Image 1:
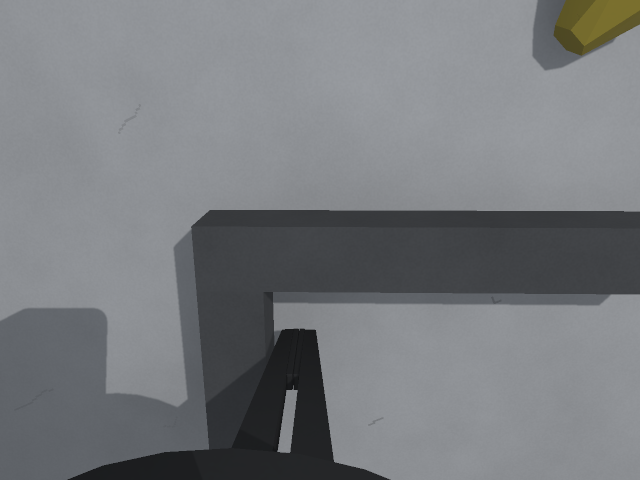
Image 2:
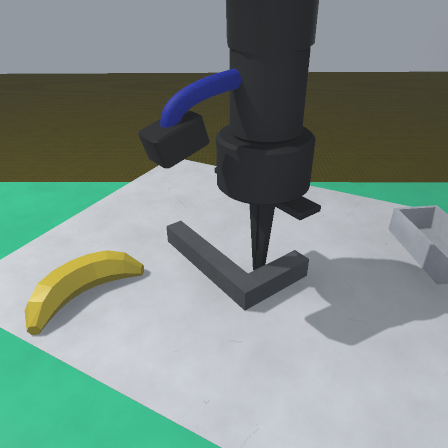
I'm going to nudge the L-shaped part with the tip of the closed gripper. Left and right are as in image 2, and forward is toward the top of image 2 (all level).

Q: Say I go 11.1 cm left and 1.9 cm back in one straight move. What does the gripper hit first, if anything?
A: The L-shaped part
